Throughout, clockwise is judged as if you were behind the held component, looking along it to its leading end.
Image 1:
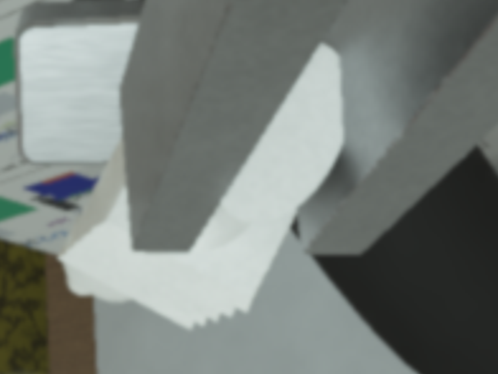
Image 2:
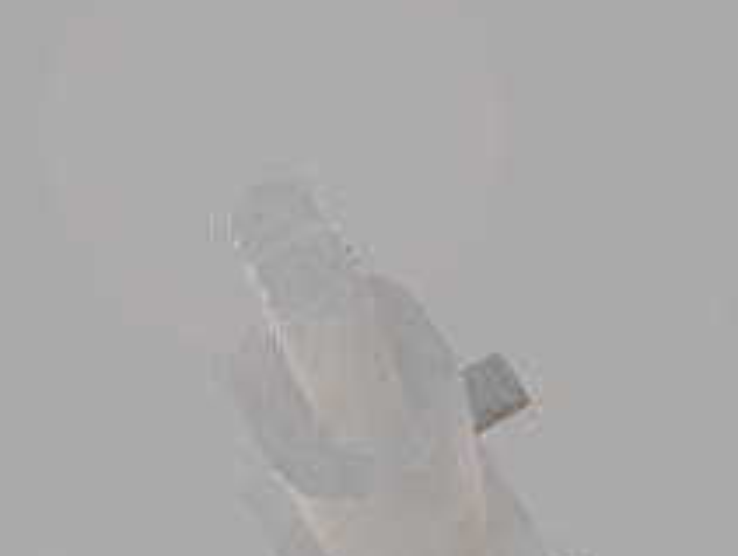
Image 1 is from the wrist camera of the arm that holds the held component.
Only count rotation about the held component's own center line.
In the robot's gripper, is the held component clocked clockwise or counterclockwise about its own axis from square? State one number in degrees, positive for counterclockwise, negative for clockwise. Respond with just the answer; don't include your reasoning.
-28
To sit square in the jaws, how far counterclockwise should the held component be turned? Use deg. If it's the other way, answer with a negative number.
28
